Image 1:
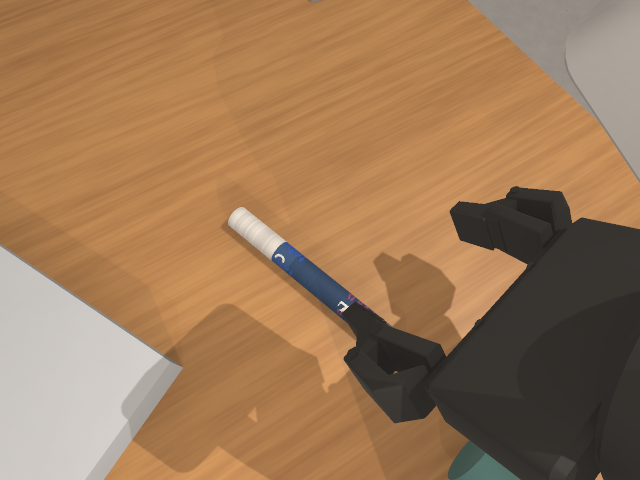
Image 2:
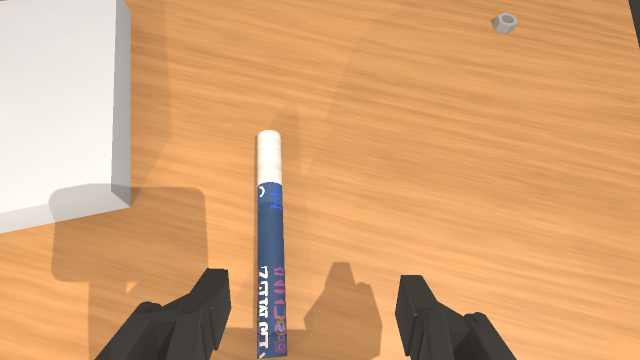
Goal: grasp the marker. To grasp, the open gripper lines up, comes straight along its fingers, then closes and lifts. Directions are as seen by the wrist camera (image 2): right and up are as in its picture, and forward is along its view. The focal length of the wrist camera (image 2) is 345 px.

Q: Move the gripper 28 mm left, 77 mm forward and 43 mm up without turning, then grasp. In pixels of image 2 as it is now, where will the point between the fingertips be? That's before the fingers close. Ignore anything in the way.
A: [272, 186]

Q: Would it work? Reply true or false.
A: true
